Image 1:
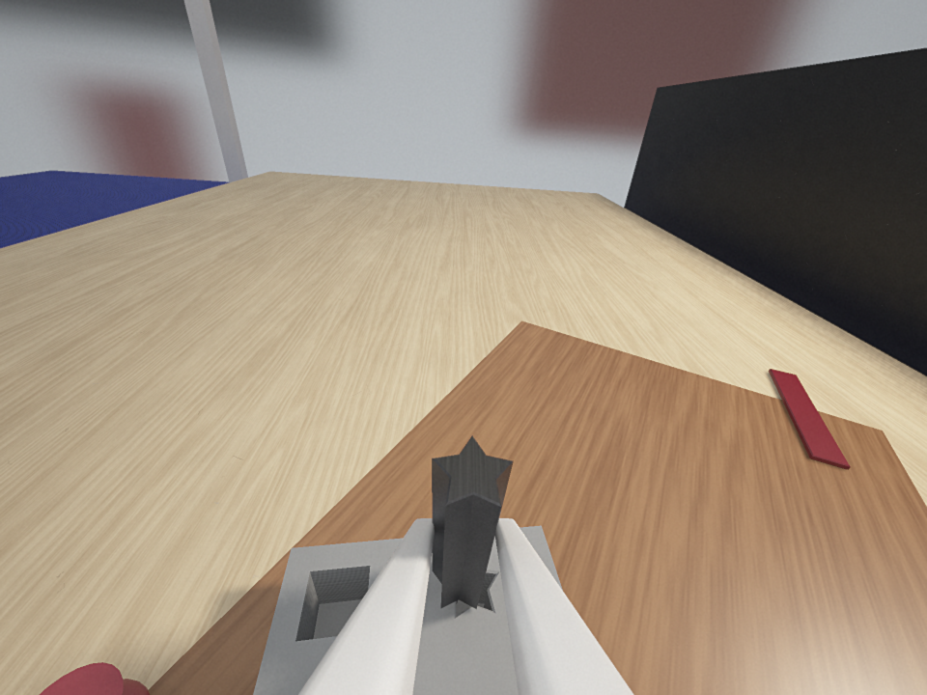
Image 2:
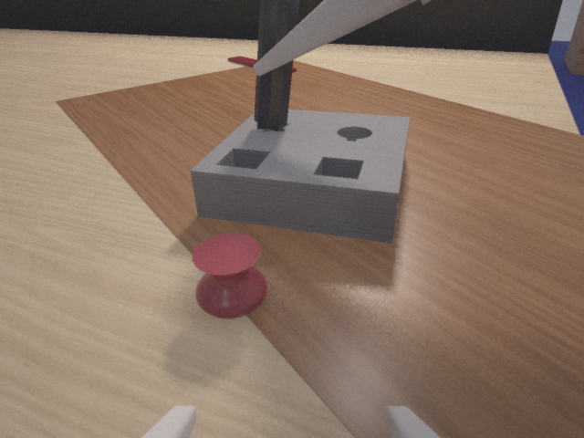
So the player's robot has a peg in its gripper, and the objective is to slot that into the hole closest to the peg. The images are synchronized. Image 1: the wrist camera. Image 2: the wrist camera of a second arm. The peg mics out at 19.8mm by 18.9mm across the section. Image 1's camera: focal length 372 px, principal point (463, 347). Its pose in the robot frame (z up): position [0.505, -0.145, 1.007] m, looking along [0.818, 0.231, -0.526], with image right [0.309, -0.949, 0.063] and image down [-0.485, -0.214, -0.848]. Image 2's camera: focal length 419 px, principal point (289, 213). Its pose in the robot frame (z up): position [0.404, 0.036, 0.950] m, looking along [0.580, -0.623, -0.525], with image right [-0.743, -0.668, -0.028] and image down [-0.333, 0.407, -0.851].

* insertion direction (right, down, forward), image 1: [-0.06, 0.85, 0.53]
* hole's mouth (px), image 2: (273, 126)
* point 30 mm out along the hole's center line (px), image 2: (270, 75)
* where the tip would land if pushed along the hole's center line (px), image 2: (269, 128)

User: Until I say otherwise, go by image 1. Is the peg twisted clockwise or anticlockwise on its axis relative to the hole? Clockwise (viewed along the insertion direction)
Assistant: clockwise

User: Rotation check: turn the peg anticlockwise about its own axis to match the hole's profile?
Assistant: yes
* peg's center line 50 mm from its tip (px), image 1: (467, 515)
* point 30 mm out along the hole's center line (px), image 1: (477, 537)
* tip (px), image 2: (269, 125)
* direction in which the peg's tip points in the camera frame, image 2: [-0.10, 0.81, 0.58]
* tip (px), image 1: (458, 581)

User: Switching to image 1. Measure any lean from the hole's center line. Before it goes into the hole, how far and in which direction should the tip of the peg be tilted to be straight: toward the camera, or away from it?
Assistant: 8° toward the camera

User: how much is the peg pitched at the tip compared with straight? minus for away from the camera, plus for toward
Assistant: -8°
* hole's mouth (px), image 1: (471, 585)
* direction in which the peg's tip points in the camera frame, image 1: [-0.05, 0.77, 0.64]

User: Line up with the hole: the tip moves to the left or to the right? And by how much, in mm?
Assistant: right, 4.5 mm
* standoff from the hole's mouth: 2.3 mm
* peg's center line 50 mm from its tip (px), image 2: (276, 35)
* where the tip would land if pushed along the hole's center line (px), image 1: (458, 585)

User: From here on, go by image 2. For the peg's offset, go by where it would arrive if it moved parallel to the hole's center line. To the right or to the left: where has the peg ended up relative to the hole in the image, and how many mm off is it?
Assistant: To the left, 2.0 mm

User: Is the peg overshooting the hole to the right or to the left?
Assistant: left
